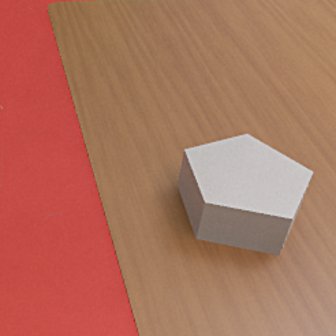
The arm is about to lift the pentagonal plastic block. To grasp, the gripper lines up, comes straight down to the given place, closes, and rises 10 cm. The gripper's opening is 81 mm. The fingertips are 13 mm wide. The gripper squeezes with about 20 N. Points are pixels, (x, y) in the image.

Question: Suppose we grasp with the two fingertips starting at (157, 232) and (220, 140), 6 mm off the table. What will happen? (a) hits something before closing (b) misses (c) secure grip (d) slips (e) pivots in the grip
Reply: d
